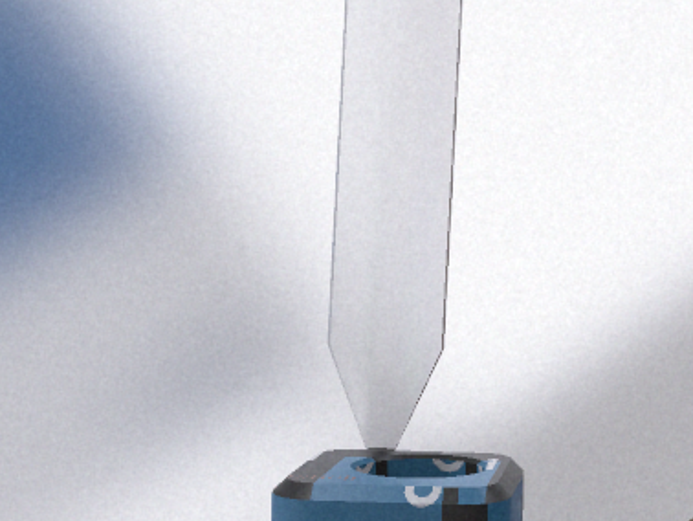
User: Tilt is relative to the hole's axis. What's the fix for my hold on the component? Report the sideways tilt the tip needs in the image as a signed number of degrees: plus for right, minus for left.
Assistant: 2°
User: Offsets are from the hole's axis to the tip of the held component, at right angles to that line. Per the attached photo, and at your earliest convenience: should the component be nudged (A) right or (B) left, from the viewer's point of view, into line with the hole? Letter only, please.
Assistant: A
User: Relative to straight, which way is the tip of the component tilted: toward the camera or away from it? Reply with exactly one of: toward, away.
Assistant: toward
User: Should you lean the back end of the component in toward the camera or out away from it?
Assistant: toward
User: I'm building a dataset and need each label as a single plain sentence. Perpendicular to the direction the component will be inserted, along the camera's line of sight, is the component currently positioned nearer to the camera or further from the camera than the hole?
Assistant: It is positioned further from the camera.
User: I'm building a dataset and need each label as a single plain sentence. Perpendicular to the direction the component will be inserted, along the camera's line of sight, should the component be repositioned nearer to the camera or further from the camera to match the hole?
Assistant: It should be repositioned nearer to the camera.
